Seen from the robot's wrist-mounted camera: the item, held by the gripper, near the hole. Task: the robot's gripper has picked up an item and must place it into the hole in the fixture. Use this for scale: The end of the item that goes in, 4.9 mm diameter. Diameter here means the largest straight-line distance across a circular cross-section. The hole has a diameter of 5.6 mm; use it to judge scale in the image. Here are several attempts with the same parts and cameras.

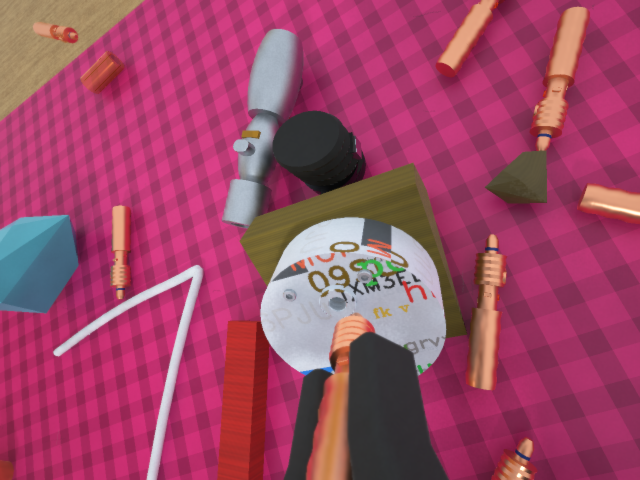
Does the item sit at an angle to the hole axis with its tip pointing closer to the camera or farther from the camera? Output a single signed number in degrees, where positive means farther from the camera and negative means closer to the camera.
8

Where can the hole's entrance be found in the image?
(337, 304)

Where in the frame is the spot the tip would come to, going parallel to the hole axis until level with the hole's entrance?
(359, 295)

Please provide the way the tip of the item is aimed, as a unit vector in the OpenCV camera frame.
[0.16, -0.39, 0.91]

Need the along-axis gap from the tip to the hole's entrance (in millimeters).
9.6 mm

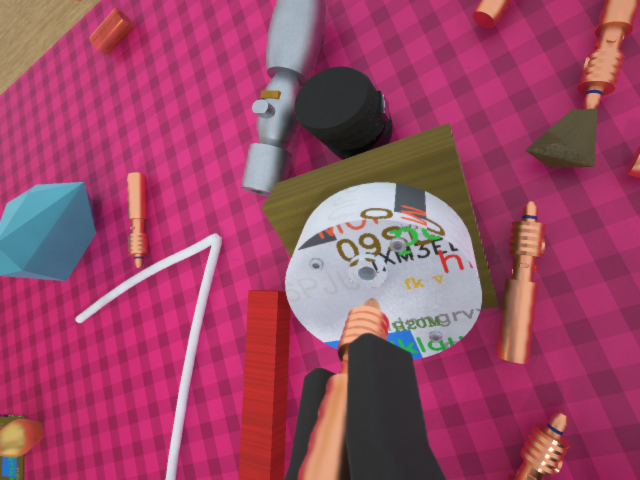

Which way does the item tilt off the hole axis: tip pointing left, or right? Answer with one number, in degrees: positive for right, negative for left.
5

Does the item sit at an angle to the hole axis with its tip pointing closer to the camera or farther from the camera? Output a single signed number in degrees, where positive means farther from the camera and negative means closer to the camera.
2

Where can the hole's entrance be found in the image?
(367, 274)

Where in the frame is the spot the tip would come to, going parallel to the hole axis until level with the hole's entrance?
(376, 275)

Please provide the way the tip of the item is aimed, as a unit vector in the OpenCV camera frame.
[0.28, -0.54, 0.80]

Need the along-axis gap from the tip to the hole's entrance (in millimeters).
11.4 mm

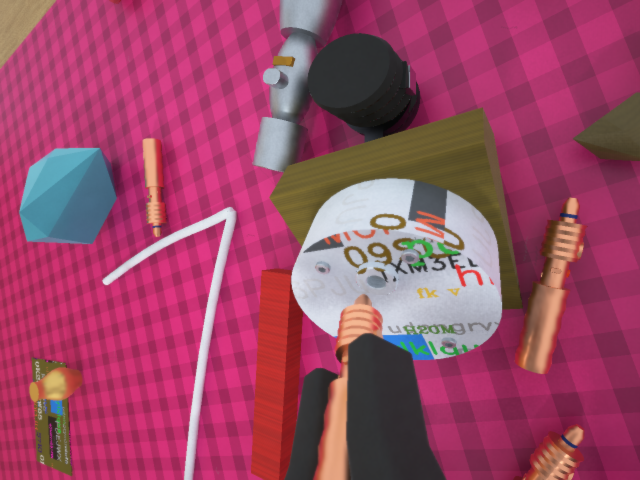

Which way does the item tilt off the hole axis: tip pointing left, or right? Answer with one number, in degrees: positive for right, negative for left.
-5

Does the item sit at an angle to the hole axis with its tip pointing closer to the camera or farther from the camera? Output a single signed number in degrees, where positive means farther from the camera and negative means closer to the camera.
9

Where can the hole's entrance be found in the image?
(376, 282)

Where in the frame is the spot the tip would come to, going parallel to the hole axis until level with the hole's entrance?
(366, 284)

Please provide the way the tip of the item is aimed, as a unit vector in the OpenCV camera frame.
[0.17, -0.59, 0.79]

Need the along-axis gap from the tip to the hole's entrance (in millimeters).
4.6 mm

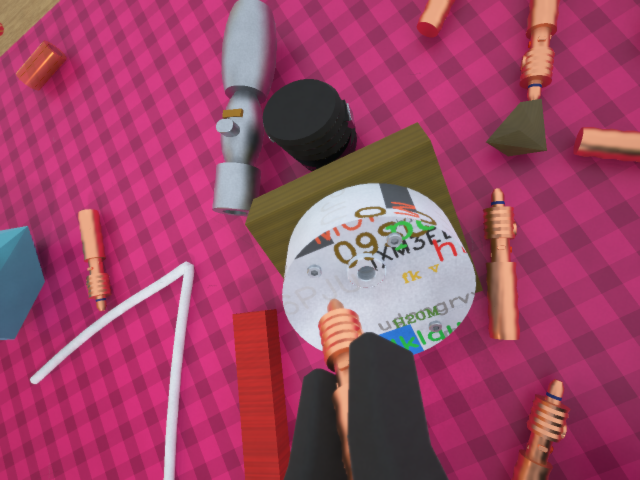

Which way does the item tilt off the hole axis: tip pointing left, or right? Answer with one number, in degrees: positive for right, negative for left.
-8

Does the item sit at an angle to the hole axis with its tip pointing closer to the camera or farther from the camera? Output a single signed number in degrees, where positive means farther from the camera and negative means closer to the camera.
-4

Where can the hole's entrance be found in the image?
(366, 273)

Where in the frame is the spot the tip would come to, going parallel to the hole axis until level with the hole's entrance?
(333, 276)

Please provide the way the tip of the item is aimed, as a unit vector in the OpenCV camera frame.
[-0.14, -0.58, 0.80]

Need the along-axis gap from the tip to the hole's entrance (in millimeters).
11.5 mm

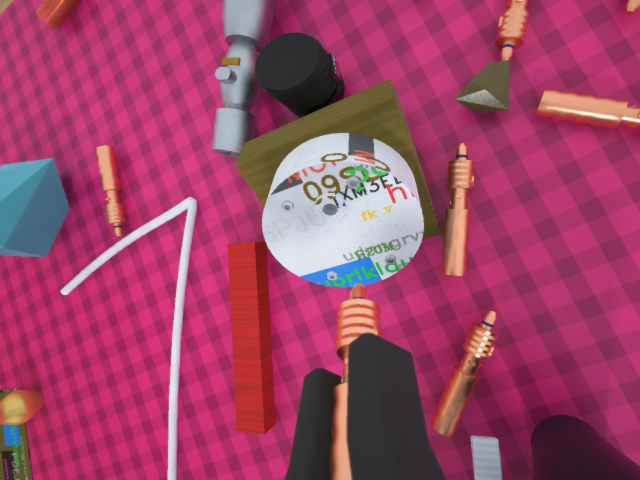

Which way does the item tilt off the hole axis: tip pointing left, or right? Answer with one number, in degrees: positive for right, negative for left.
0

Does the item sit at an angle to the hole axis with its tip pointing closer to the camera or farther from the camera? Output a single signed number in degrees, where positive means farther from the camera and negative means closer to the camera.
-5

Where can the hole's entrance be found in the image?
(330, 210)

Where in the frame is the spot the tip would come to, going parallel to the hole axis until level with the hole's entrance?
(358, 198)

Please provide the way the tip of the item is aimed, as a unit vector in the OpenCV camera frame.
[0.08, -0.72, 0.69]

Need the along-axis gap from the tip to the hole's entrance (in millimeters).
42.4 mm
